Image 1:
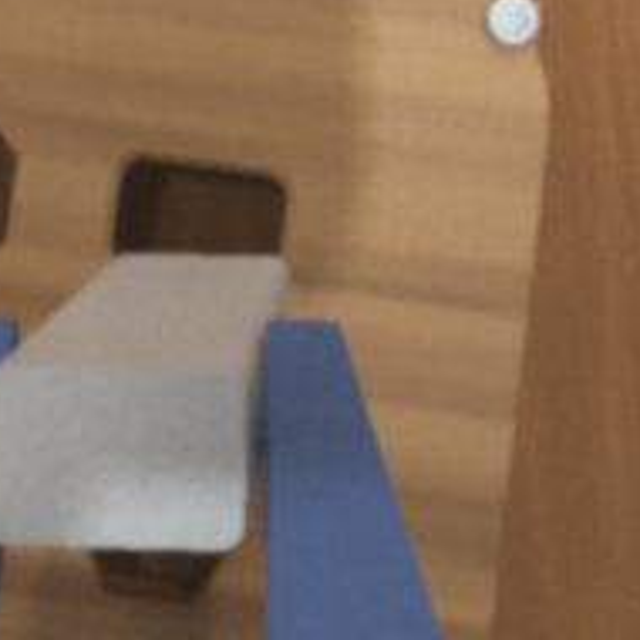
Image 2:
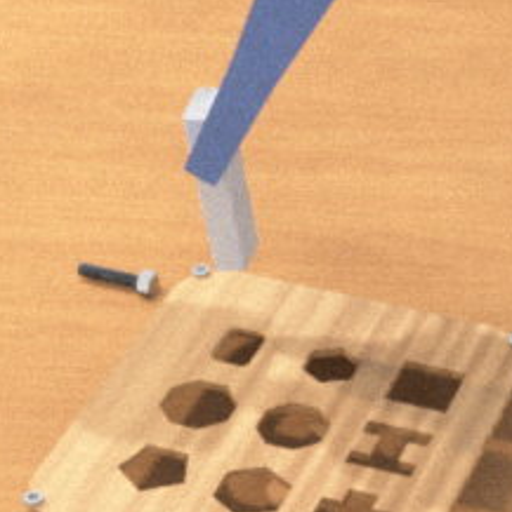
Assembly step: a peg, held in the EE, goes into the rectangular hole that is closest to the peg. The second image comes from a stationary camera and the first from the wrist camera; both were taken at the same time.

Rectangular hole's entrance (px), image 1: (198, 226)
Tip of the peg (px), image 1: (198, 313)
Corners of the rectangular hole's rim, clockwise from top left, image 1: (122, 157), (290, 180), (275, 296), (106, 272)
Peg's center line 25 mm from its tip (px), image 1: (165, 368)
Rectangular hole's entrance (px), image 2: (239, 344)
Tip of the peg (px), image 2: (237, 254)
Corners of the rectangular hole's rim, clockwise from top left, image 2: (233, 324), (269, 332), (246, 365), (210, 357)
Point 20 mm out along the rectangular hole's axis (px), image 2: (236, 291)
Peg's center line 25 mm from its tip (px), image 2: (222, 184)
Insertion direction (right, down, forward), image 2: [0.00, 0.73, 0.68]
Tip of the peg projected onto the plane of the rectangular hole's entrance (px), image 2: (242, 341)
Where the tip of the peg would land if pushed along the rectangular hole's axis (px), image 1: (213, 229)
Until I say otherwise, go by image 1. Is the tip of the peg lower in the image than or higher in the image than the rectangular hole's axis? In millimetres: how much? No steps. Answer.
0 mm
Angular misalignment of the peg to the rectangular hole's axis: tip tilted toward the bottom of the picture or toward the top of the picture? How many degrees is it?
6° down
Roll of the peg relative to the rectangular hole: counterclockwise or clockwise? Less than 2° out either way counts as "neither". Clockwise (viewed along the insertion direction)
Counterclockwise
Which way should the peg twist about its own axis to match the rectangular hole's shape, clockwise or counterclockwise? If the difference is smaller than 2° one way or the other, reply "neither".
Clockwise
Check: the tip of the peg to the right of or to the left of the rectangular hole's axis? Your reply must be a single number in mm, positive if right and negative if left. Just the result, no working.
2
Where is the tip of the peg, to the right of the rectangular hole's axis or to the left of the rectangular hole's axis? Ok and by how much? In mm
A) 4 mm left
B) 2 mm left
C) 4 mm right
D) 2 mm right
D
